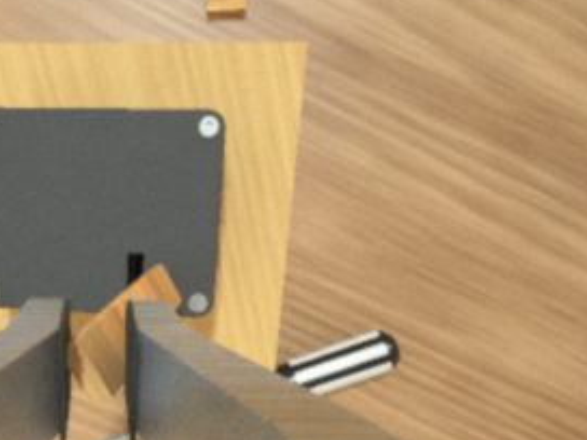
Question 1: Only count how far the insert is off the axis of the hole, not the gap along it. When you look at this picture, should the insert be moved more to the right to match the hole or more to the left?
left

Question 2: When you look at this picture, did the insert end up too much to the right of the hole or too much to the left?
right

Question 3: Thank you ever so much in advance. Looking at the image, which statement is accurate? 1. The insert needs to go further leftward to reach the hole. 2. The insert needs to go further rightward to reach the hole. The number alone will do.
1

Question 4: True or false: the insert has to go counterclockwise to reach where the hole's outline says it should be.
False.

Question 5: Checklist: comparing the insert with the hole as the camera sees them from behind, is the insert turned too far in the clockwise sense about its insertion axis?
No

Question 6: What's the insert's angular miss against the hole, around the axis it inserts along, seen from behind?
31 degrees counterclockwise

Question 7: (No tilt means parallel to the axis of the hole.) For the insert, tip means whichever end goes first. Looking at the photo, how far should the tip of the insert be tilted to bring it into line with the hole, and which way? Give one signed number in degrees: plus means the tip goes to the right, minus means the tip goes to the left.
-8°

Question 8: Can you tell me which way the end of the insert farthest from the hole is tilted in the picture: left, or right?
Left

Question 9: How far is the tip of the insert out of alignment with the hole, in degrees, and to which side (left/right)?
8 degrees, right

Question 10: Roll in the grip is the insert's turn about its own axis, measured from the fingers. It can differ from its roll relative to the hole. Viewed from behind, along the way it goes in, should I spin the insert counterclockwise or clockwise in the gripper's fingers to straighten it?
clockwise

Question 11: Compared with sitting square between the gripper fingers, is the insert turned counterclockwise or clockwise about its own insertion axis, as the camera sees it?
Counterclockwise

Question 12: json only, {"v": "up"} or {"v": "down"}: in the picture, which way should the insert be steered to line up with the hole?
{"v": "up"}

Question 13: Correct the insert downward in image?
No

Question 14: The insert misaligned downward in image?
Yes

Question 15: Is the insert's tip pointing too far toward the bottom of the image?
No

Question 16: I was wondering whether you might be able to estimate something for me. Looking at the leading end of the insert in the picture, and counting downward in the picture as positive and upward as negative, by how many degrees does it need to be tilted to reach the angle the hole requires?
+6°

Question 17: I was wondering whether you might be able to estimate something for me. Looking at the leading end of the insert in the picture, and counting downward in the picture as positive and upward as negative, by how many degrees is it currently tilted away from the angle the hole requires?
-6°
